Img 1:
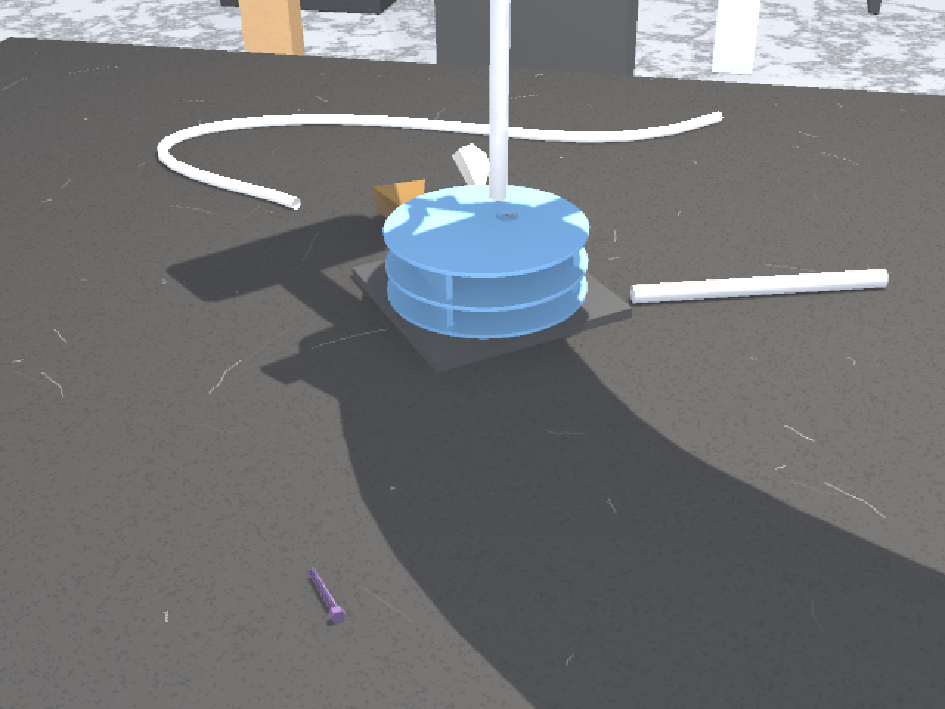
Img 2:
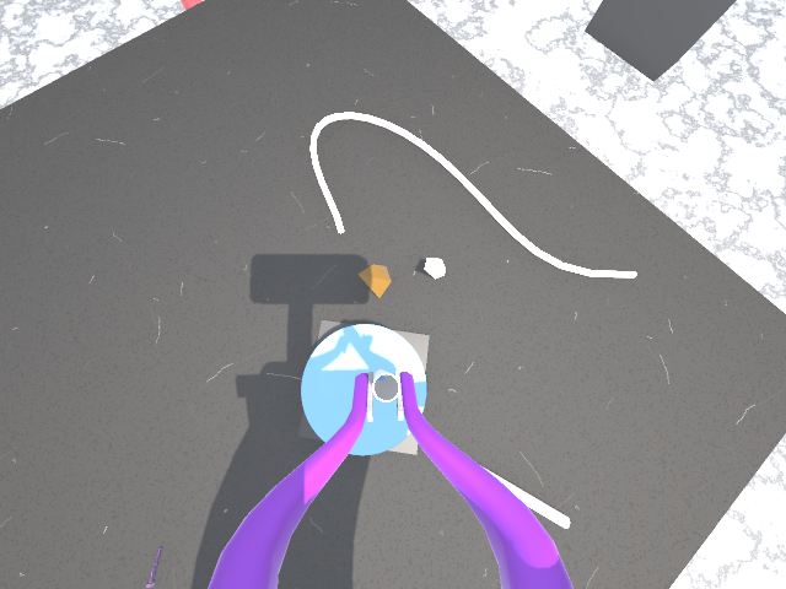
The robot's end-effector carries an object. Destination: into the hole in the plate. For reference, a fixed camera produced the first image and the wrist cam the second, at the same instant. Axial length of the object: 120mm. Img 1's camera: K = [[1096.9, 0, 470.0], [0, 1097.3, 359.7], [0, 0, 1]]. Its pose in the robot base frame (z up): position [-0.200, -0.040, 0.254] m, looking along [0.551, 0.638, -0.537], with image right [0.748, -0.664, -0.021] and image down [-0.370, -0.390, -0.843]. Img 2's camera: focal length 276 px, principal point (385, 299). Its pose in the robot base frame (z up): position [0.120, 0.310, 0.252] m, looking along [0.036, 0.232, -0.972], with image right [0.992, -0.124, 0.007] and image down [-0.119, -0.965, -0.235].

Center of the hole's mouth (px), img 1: (507, 216)
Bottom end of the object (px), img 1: (498, 196)
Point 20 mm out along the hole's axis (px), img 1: (506, 175)
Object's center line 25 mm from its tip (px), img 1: (498, 145)
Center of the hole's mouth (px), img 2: (382, 383)
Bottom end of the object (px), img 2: (380, 375)
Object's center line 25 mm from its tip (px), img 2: (381, 376)
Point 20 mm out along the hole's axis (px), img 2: (382, 384)
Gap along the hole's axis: 8 mm
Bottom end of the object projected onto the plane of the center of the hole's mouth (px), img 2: (381, 375)
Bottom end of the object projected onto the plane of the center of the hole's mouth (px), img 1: (498, 212)

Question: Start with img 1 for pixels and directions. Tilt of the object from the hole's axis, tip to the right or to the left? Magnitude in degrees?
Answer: 1° left

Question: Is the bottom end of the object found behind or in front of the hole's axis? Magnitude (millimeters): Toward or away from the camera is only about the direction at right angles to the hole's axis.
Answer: 4 mm behind

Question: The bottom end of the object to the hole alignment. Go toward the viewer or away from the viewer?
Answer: Toward

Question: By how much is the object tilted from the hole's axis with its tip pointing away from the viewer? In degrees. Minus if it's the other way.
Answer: -1

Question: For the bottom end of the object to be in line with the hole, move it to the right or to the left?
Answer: Right

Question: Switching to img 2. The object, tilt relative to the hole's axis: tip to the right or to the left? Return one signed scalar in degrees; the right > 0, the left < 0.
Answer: -1

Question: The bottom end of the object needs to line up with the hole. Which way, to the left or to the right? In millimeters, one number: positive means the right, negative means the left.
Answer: 1

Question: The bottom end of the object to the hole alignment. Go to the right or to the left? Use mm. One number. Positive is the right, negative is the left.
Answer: 1

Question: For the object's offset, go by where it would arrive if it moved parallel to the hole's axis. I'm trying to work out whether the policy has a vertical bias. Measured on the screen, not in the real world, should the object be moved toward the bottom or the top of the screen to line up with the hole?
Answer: Bottom
